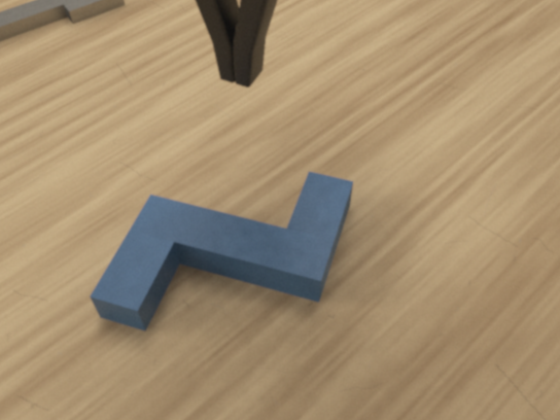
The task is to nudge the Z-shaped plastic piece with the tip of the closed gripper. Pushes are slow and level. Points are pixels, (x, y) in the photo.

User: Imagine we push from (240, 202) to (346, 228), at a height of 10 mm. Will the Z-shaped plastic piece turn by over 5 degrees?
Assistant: Yes.
